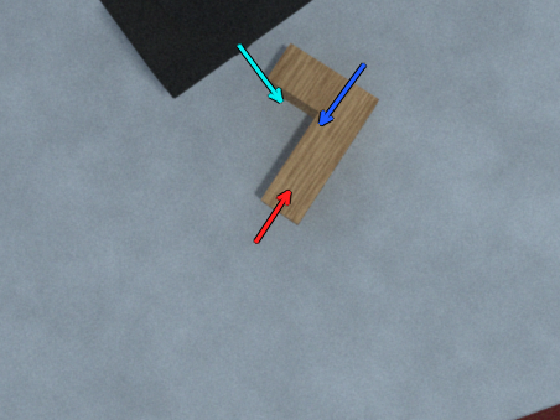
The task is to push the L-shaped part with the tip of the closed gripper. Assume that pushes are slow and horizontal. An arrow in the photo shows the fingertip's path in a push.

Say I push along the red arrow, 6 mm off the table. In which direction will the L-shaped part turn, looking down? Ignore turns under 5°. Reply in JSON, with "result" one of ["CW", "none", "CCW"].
{"result": "none"}
